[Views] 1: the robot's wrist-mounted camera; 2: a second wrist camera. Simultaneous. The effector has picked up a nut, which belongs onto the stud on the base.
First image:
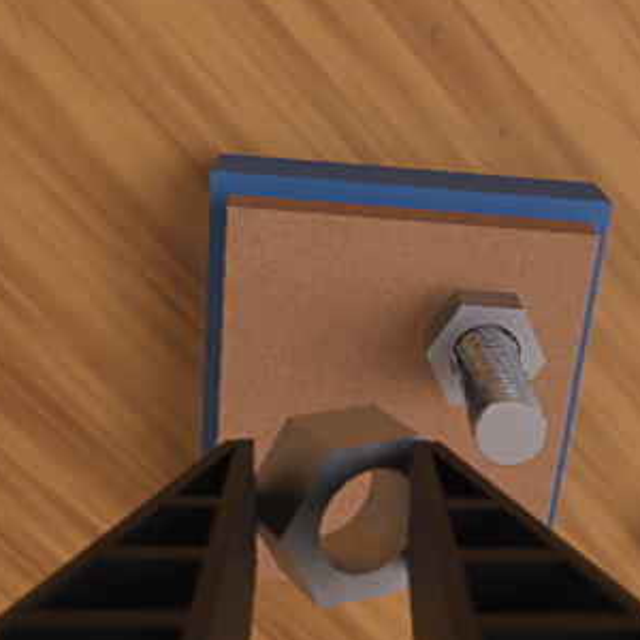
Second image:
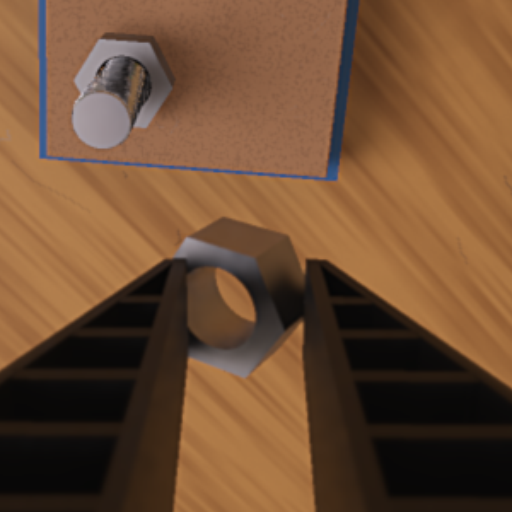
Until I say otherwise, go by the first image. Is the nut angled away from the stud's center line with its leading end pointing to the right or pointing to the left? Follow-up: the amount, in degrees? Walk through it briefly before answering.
Leading end at [324, 486]
10 mm back along its center line: [369, 522]
If it were straight, that would be at [323, 528]
The difference has a component of 45.0 px to the right
At about 9.16 px/mm, that's 45.0 / 9.16 = 4.9 mm
Its back end leans asin(4.9 / 10) = 29° that way, so its leading end points to the left
Final answer: Left, 29 degrees
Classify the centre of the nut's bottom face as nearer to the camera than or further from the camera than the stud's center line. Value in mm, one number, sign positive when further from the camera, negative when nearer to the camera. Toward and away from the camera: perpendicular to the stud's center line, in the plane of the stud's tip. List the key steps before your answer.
The first image: leading end at [324, 486], stud at [511, 434]
The second image: leading end at [251, 283], stud at [101, 121]
Let g be the gap along the axis, d the offset away from the first image's camera, and s the offset to the right in the first image
s ≈ -25.6 mm
In the first image it looks -0.9 mm out along the axis: 0.44 g + 0.89 d + 0.14 s = -0.9
In the second image it looks 8.9 mm out along the axis: 0.29 g - 0.69 d + 0.67 s = 8.9
Solving: g = 44.6 mm, d = -19.0 mm
Final answer: -19.0
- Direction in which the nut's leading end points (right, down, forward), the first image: [-0.49, -0.37, 0.79]
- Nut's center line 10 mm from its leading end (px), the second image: [217, 308]
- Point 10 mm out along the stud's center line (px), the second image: [92, 134]
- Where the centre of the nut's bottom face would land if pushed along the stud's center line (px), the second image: [251, 190]
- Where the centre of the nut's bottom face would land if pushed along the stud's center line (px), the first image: [327, 350]
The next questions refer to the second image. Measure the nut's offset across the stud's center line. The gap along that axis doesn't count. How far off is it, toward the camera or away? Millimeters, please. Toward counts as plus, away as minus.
-5.7 mm
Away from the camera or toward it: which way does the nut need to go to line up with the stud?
toward
